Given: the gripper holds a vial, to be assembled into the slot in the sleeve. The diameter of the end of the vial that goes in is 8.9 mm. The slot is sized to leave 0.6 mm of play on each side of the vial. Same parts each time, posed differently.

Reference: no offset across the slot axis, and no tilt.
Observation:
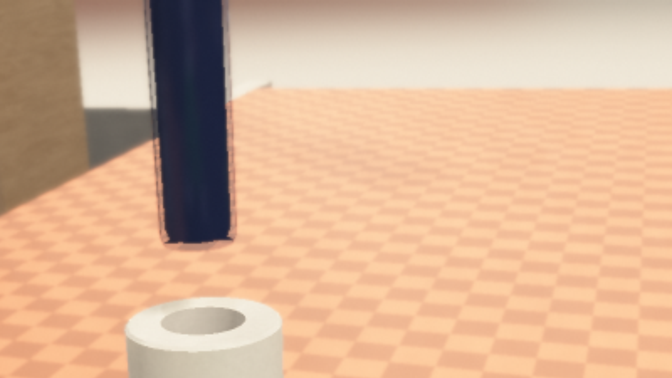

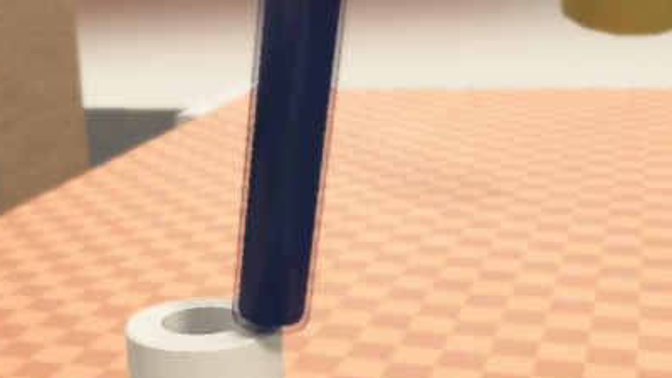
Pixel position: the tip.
(269, 323)

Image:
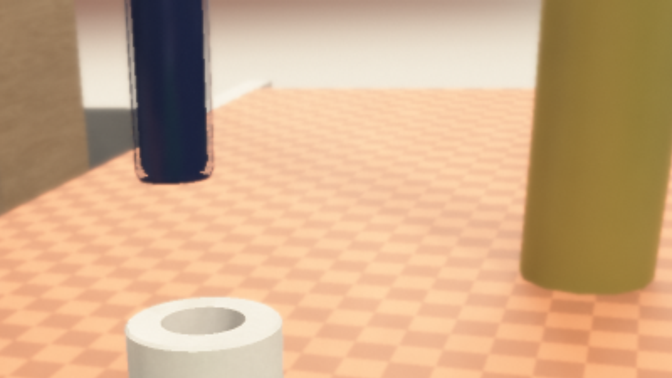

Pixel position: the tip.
(174, 178)
